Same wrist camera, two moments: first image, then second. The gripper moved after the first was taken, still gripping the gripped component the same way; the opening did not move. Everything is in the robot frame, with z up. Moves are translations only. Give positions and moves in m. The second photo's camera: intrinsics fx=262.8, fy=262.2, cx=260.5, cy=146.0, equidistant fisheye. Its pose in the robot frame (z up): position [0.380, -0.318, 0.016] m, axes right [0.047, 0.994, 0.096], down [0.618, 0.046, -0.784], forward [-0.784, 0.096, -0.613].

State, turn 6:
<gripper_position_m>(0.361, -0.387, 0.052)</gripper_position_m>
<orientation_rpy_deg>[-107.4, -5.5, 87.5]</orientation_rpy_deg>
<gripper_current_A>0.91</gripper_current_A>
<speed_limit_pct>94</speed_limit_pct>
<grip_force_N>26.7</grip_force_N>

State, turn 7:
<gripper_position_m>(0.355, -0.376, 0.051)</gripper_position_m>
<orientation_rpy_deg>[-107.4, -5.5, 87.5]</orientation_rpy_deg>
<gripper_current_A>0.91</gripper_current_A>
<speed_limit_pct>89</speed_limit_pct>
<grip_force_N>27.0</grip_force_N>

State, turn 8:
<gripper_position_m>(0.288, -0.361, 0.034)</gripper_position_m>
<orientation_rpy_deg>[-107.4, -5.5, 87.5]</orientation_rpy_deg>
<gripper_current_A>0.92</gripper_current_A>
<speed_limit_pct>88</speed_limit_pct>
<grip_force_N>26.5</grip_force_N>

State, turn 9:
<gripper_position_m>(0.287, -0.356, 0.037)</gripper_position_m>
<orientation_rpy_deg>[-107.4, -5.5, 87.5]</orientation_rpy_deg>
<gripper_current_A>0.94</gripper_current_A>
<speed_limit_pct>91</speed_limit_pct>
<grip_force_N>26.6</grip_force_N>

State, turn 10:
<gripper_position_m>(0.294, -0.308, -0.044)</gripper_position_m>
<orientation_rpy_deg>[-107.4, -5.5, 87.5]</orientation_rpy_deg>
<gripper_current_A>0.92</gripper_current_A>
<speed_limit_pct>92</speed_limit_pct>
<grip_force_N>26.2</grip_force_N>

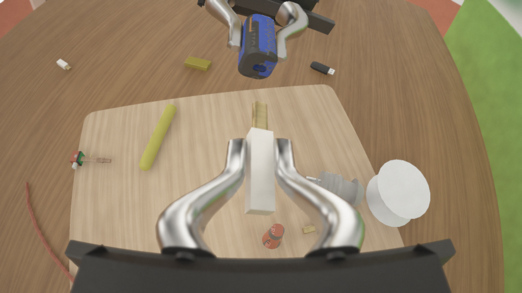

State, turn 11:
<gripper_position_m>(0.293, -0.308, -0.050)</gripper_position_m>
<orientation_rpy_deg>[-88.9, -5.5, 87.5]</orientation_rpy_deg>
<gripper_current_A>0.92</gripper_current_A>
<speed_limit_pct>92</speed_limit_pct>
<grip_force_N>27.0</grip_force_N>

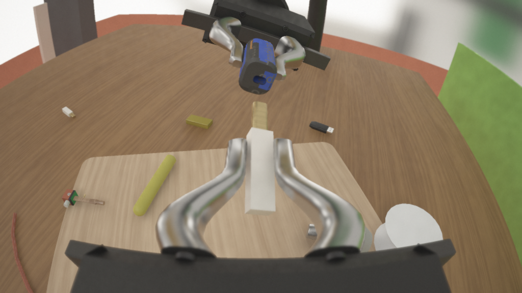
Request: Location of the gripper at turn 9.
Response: (0.287, -0.356, 0.037)
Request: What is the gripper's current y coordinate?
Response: -0.308
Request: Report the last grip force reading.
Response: 27.0 N
